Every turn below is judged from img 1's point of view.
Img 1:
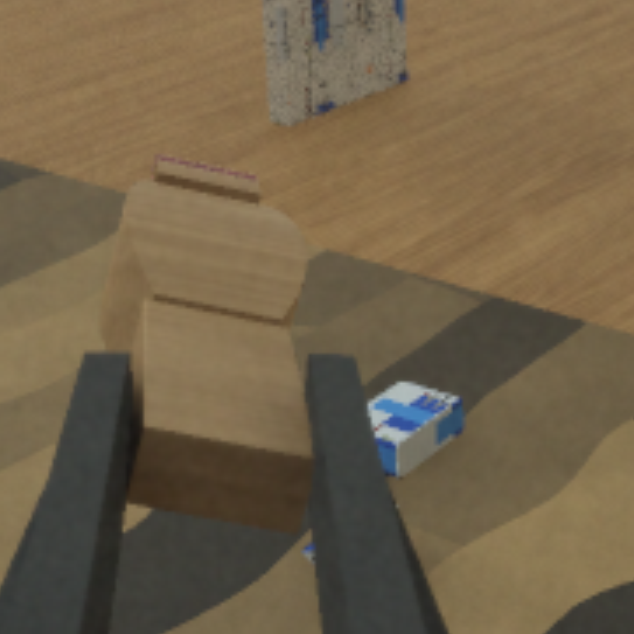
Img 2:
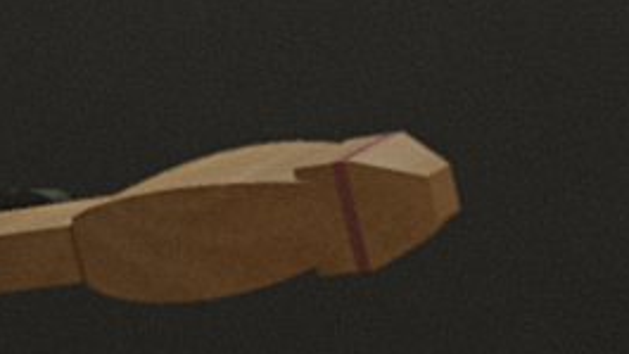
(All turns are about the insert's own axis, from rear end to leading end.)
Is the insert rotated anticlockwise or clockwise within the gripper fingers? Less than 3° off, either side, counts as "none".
Clockwise
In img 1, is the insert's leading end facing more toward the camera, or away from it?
Away
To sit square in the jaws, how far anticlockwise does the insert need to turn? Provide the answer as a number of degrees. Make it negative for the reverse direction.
12.8
